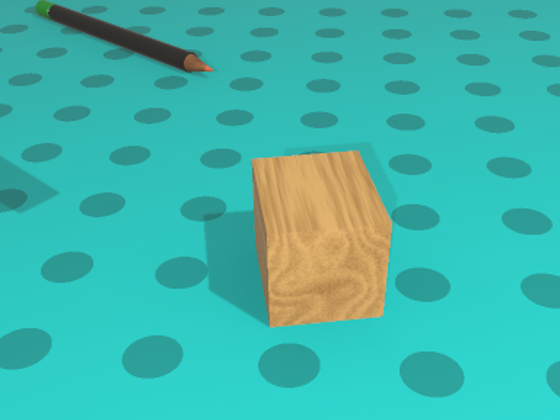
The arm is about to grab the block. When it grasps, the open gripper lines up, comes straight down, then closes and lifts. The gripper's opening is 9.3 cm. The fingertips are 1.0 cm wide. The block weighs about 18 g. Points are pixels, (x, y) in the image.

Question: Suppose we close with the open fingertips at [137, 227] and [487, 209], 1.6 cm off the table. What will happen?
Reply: It's held firmly, and lifts cleanly.
